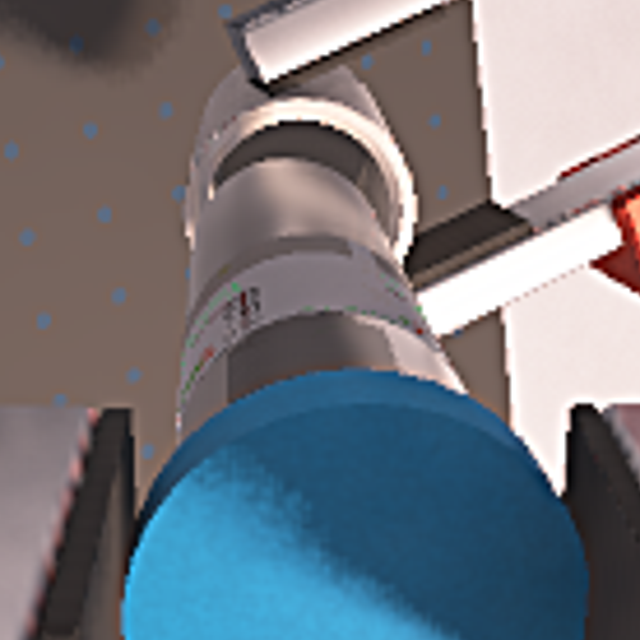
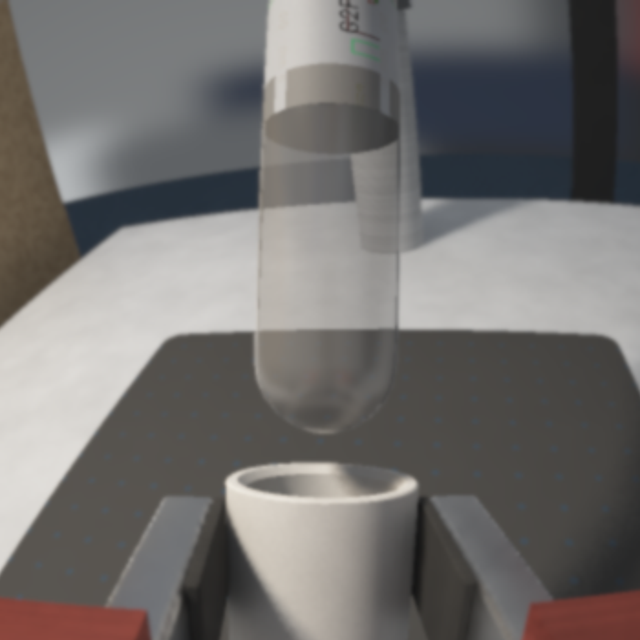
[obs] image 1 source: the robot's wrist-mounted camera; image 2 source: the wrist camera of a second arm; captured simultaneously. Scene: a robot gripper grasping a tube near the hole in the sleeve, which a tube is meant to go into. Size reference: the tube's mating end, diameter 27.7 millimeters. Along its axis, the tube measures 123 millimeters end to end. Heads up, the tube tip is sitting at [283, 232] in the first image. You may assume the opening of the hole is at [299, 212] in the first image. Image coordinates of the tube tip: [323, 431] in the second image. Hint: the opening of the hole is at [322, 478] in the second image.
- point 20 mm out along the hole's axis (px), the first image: [303, 245]
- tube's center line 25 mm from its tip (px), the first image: [291, 273]
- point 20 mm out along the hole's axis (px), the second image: [323, 375]
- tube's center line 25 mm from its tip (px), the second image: [327, 303]
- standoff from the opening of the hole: 9.0 mm
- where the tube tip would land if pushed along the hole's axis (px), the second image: [322, 476]
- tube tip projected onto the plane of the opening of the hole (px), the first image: [282, 218]
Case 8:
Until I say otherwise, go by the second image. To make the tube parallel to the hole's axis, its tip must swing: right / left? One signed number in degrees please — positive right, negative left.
+1
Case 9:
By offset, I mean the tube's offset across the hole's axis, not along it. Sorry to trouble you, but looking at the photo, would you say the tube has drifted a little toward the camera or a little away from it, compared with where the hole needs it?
away
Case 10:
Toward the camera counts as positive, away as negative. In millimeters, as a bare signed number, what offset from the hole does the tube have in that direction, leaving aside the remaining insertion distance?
-2.9
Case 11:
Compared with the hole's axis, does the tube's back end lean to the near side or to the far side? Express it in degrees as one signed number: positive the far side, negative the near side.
-2
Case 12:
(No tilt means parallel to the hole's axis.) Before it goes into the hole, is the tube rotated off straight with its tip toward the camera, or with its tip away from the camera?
It's rotated with its tip away from the camera.
